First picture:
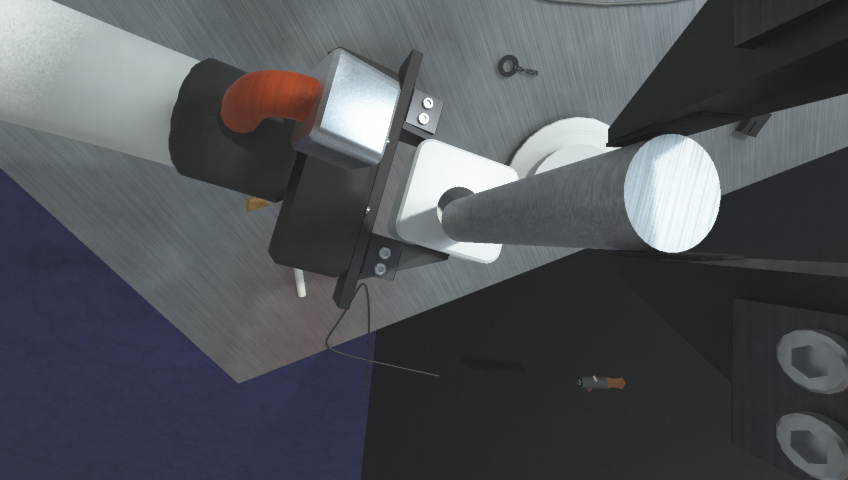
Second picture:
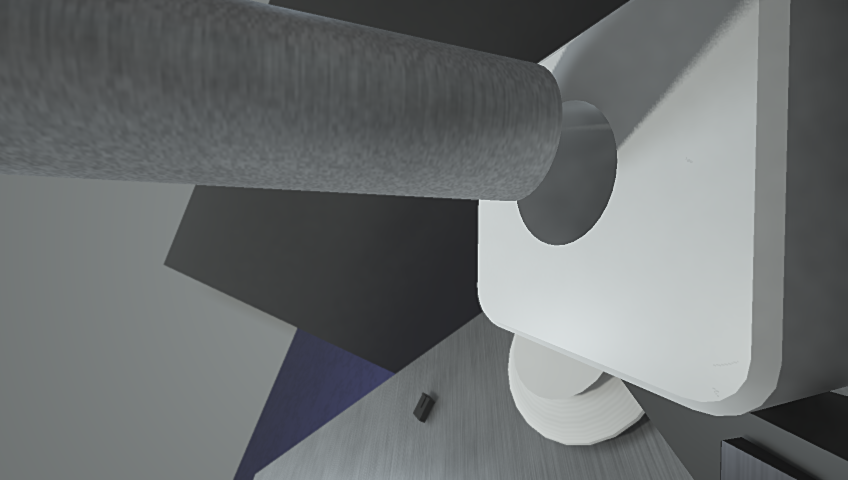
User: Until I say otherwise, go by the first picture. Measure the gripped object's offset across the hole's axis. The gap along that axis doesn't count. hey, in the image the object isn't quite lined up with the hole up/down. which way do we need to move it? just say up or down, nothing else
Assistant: up

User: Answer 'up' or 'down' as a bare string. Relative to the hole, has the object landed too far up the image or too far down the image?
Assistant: down

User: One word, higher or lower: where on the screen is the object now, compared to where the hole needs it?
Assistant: lower

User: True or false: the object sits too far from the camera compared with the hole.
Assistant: False

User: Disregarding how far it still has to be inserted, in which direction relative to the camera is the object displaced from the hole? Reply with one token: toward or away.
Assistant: toward

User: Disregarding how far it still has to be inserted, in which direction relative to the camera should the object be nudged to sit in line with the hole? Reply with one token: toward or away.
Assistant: away
